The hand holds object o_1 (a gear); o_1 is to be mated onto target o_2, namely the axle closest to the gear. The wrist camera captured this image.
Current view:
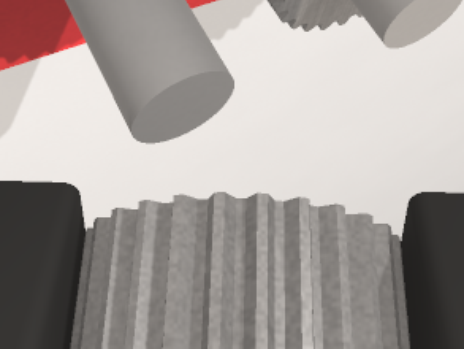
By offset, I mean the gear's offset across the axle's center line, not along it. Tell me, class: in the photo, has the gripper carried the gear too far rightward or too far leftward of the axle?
It has carried it too far leftward.
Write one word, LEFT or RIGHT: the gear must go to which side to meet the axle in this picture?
RIGHT
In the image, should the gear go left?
No
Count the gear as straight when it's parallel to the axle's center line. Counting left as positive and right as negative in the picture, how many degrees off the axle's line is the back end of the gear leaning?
30°
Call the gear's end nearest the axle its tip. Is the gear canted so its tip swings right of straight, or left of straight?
Right
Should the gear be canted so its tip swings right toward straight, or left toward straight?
Left
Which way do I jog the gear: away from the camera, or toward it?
toward
